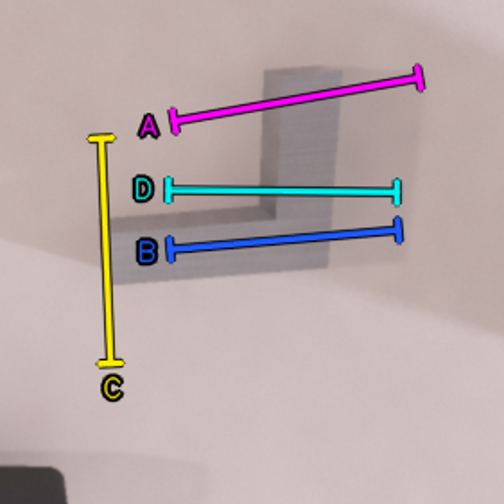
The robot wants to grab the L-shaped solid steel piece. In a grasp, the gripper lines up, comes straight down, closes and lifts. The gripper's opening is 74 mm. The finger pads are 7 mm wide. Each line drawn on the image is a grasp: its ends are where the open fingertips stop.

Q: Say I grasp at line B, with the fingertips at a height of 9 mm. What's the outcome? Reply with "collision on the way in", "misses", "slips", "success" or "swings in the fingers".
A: collision on the way in
